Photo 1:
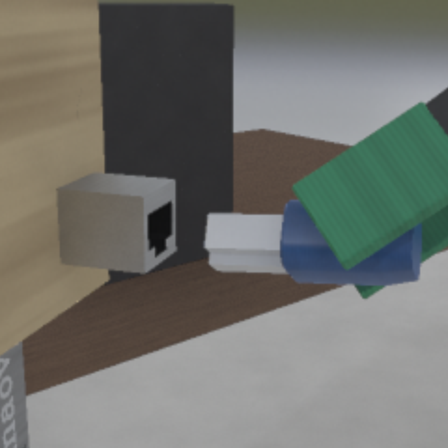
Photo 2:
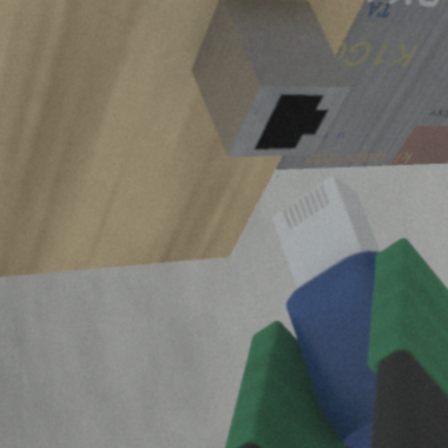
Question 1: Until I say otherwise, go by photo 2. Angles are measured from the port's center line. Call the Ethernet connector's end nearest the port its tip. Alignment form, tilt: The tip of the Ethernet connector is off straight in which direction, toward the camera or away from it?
The tip is off straight by 3° away from the camera.

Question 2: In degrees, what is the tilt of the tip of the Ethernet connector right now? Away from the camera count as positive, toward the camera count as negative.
+3°

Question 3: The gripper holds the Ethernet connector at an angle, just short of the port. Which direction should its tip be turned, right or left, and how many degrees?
Left, 3 degrees

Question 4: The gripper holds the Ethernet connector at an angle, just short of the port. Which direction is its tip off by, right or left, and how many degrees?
Right, 3 degrees

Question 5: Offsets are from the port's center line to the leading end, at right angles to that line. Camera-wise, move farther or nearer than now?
Nearer

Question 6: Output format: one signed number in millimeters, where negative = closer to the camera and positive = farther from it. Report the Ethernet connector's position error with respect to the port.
3.2

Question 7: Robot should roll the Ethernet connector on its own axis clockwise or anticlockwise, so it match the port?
anticlockwise

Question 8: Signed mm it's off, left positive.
1.4 mm

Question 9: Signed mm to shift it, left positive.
-1.4 mm

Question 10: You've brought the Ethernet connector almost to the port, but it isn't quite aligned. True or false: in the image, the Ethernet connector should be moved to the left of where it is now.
False
